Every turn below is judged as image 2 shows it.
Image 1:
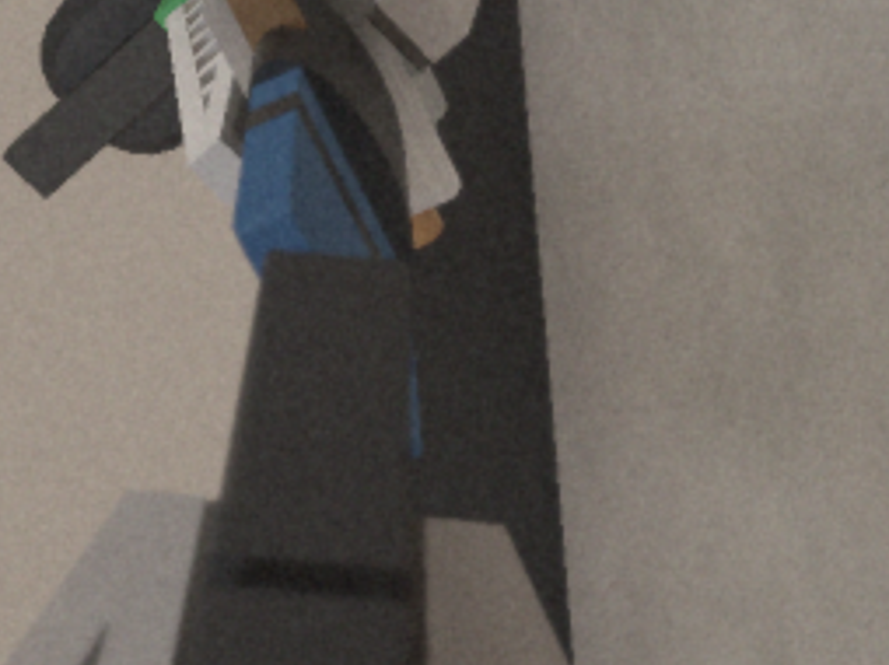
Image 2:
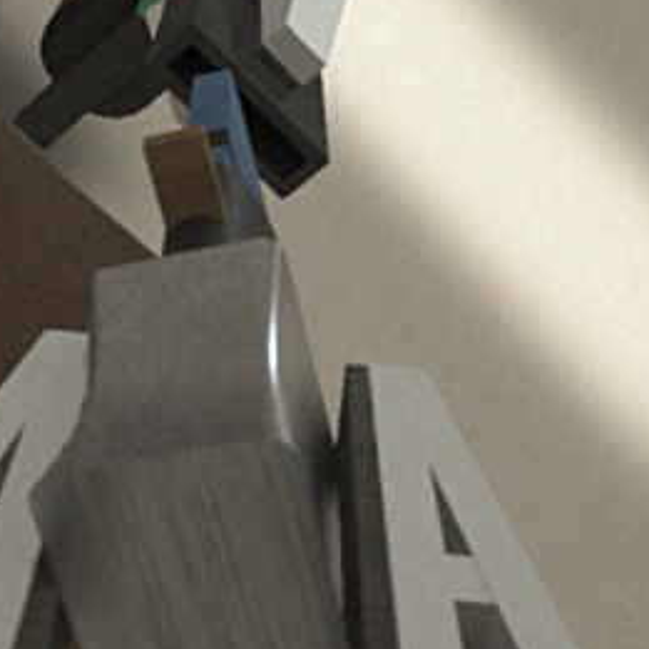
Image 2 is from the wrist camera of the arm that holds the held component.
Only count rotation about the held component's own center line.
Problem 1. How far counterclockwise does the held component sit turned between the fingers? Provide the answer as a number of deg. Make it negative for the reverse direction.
18
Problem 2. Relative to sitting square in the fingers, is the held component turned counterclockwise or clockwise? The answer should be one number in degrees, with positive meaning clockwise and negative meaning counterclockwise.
-18
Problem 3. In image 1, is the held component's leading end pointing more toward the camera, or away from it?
Toward
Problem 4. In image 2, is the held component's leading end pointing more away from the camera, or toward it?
Away
